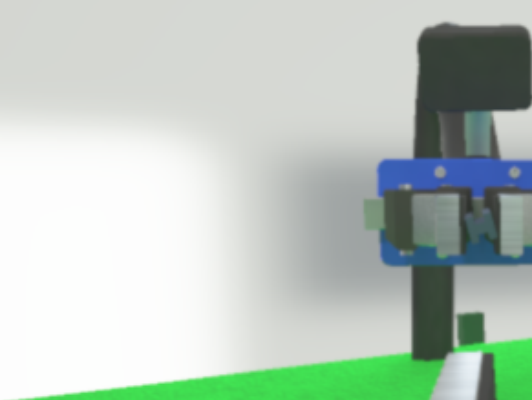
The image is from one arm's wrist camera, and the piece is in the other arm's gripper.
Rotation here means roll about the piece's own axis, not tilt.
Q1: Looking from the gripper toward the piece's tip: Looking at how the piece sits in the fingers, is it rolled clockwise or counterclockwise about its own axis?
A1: clockwise
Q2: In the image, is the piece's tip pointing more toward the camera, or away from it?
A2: toward
